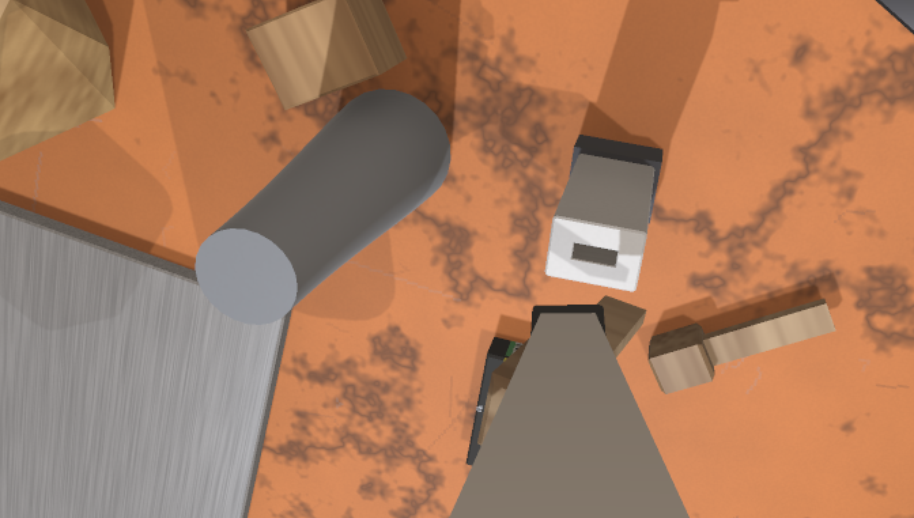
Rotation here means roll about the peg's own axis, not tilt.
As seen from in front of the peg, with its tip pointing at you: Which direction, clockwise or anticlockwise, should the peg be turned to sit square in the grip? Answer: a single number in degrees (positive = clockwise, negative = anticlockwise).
9
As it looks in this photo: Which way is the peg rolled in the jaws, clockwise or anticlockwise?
clockwise
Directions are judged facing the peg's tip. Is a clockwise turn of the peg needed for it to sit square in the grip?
yes
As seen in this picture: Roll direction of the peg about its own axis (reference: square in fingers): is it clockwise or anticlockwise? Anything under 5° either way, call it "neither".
clockwise
